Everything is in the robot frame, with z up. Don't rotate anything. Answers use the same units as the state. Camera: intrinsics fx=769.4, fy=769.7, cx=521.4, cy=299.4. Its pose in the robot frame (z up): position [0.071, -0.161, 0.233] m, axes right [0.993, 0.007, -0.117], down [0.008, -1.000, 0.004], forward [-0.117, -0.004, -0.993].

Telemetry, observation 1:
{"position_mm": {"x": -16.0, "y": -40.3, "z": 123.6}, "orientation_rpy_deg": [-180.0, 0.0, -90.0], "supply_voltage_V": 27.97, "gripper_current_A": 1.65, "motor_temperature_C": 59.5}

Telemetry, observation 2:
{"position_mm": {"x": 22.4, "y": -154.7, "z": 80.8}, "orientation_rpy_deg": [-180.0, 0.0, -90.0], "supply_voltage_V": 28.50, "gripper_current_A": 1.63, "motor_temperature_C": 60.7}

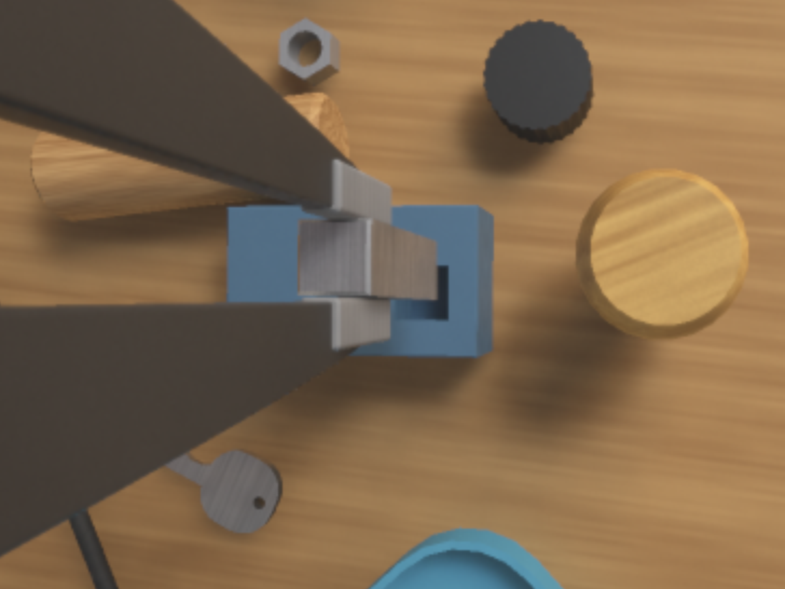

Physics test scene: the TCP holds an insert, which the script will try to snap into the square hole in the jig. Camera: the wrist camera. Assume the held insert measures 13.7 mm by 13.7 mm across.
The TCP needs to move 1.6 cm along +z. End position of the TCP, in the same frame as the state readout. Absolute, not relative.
{"x": 22.4, "y": -154.7, "z": 96.8}
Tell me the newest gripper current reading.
1.63 A
